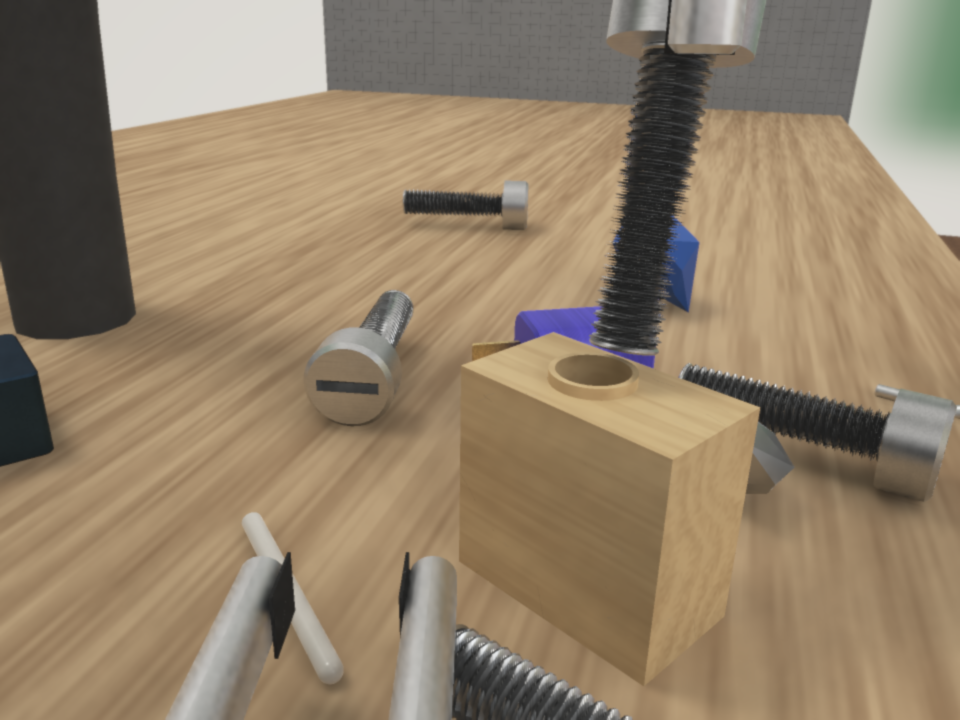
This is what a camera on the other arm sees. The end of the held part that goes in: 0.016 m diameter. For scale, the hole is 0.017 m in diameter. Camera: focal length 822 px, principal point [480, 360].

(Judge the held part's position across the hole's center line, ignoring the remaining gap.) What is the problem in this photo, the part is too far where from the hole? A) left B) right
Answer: B

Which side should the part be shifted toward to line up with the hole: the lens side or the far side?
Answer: the lens side

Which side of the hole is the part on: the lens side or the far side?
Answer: the far side

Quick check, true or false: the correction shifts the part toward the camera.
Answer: True

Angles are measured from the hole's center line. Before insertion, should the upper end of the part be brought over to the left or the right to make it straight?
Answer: left

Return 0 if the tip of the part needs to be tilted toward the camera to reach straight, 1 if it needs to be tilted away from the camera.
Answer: 1

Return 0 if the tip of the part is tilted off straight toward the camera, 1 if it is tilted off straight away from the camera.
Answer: 0
